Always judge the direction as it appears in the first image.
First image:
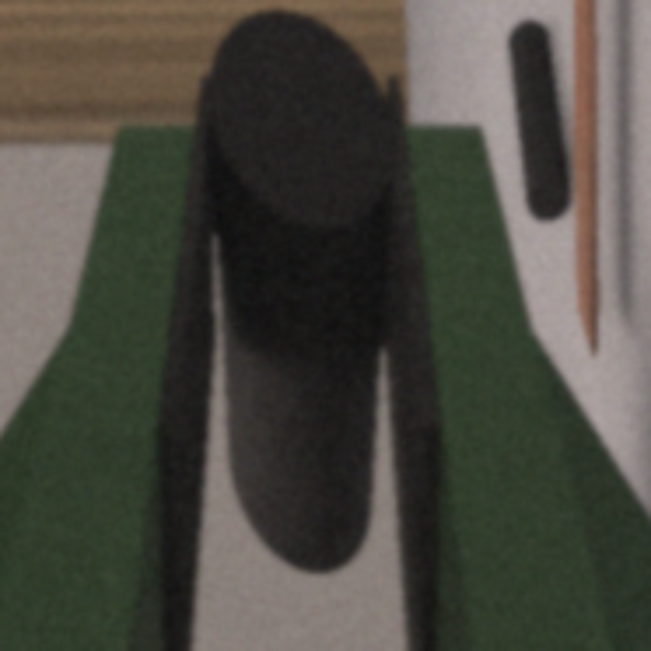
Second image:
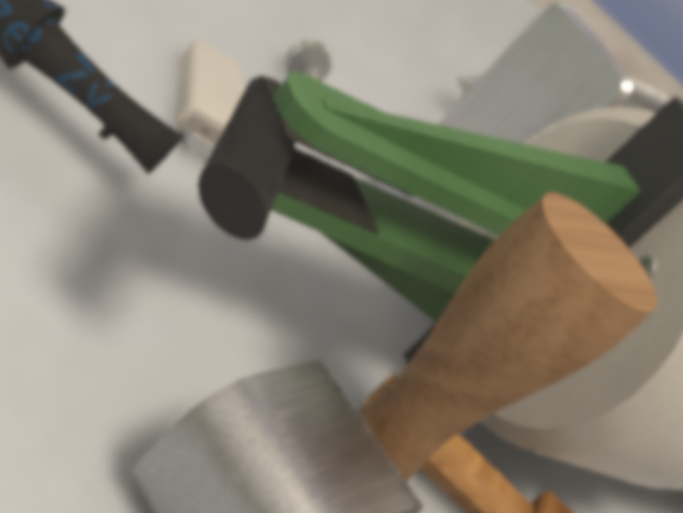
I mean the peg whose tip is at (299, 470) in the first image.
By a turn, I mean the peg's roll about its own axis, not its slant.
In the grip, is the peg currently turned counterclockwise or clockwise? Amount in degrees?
19° counterclockwise
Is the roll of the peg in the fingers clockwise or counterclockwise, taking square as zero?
counterclockwise
